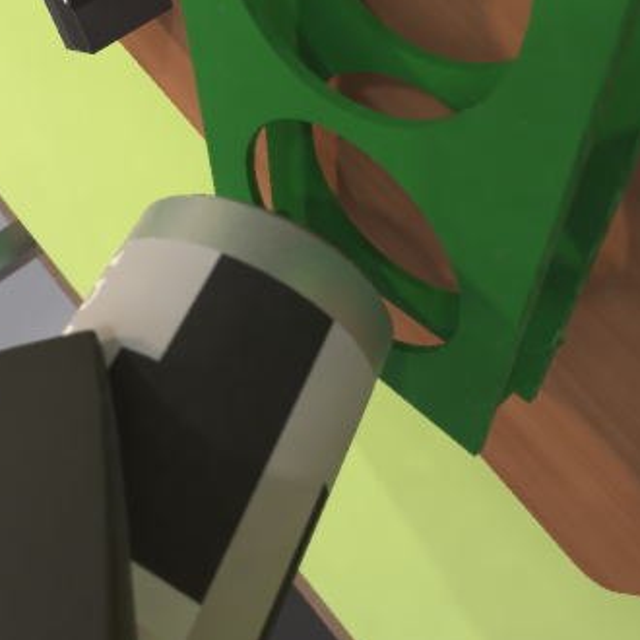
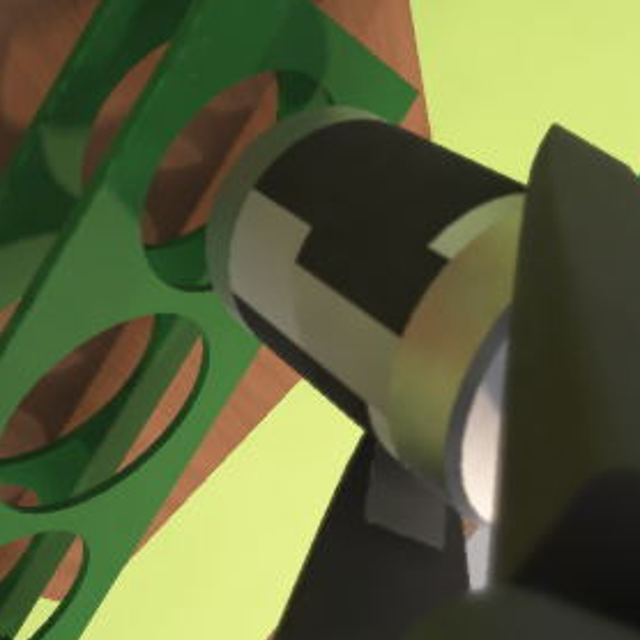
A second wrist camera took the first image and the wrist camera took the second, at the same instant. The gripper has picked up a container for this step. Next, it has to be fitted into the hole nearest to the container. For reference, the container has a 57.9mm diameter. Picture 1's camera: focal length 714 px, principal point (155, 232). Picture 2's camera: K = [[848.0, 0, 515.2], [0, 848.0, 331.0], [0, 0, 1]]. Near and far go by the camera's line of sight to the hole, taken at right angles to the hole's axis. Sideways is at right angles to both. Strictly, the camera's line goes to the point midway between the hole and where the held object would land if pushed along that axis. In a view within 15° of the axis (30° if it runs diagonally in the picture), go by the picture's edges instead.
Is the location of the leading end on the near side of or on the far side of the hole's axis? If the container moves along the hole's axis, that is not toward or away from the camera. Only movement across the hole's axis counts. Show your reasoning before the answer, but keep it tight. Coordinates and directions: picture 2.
Picture 2: leading end at (319, 226), hole at (249, 186)
Picture 1: leading end at (261, 279), hole at (339, 240)
Let g be the gap along the axis, d the offset away from picture 2's camera, and s the offset downward in picture 2
s ≈ -2.1 mm
In picture 2 it looks 17.7 mm out along the axis: 0.82 g + 0.57 d = 17.7
In picture 1 it looks -3.6 mm across the axis (down is positive): -0.94 d - 0.35 s = -3.6
Solving: g = 18.4 mm, d = 4.6 mm
Answer: Far side
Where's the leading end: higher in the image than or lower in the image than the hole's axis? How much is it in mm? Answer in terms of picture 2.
Higher, 2.1 mm
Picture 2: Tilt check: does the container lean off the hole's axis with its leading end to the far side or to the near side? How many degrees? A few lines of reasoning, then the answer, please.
If it were straight, the container would be seen about 60° from end-on
It's seen about 38° from end-on
Its back end leans 60 - 38 = 22° to the near side, so its leading end points to the far side
Answer: Far side, 22°
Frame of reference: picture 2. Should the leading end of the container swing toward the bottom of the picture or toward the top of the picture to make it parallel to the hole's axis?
Up
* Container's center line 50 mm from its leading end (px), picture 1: (145, 496)
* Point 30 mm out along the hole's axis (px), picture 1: (235, 322)
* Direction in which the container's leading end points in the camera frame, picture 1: [0.49, -0.76, 0.43]
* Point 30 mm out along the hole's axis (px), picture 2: (343, 254)
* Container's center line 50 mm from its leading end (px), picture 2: (453, 312)
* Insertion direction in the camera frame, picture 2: [-0.79, -0.56, 0.26]
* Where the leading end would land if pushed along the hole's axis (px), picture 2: (264, 186)
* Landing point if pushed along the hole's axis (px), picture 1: (323, 232)
